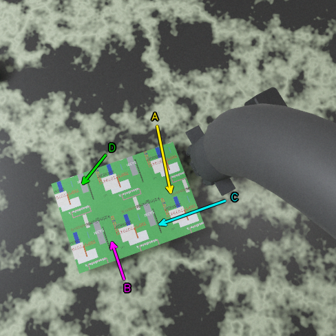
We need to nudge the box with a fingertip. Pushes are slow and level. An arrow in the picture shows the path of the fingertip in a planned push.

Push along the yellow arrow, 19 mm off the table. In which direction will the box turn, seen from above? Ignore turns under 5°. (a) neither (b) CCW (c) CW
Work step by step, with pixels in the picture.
The push goes from [157, 126] to [170, 192].
In the picture, it goes mostly down.
The center of mass is at [127, 205].
The push's line passes right of the center of mass.
Pushing down, right of the center of mass, turns it clockwise.
Answer: c
